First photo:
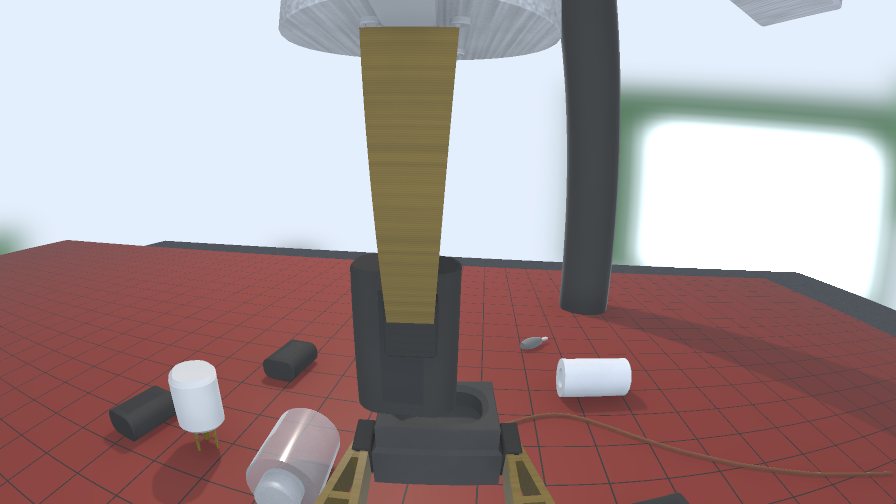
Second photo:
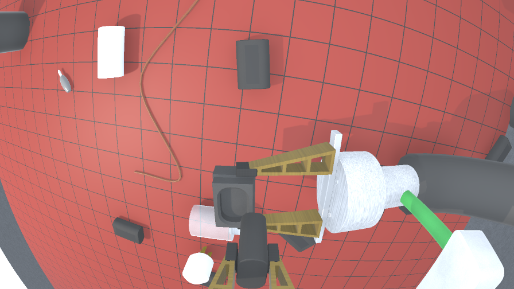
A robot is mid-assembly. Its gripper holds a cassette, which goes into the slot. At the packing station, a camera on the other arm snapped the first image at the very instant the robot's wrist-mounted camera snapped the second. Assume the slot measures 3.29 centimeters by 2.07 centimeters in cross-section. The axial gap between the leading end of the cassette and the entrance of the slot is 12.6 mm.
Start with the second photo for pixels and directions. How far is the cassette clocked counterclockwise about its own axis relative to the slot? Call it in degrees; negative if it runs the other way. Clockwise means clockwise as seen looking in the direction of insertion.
-4
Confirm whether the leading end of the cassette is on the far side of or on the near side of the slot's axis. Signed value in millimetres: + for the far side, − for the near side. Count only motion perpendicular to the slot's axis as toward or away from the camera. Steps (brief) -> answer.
The second photo: leading end at [252, 227], slot at [233, 207]
The first photo: leading end at [407, 399], slot at [438, 402]
Let g be the gap along the axis, d the offset away from the second photo's camera, and s the offset to the right in the second photo
s ≈ 16.0 mm
In the second photo it looks 13.5 mm out along the axis: 0.6 g + 0.8 d - 0.06 s = 13.5
In the first photo it looks 0.9 mm out along the axis: 0.8 g + 0.04 d - 0.59 s = 0.9
Solving: g = 12.5 mm, d = 8.7 mm
=> 8.7
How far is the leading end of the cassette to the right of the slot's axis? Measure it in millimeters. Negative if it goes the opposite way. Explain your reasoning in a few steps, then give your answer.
Leading end at [252, 227], slot at [233, 207]
Gap along the axis ≈ 12.6 mm
Pushed straight in, it lands at [252, 217]
Its miss has a component of 20.4 px right
Scale that way ≈ 1.27 px/mm
Offset = 20.4 / 1.27 = 16.1 mm
=> 16.1
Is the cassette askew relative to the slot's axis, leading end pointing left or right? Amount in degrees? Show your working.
Leading end at [252, 227]
30 mm back along its center line: [252, 257]
If it were straight, that would be at [252, 257]
The difference has a component of 0.0 px left
At about 1.53 px/mm, that's 0.0 / 1.53 = 0.0 mm
Its back end leans asin(0.0 / 30) = 0° that way
=> 0 degrees
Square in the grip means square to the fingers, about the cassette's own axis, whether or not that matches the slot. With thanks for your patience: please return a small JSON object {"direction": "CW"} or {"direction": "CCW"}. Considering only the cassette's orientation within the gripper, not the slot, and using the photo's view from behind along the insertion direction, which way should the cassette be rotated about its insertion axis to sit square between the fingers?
{"direction": "CCW"}
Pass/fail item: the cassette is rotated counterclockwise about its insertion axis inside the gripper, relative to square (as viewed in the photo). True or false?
False
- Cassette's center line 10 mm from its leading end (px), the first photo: [407, 373]
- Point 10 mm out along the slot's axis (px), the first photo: [438, 380]
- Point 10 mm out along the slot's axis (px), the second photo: [232, 215]
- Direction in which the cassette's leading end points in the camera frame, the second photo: [-0.01, -0.35, 0.94]
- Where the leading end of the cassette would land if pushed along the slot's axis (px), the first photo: [408, 428]
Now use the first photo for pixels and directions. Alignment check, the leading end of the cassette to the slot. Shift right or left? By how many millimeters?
10.3 mm right
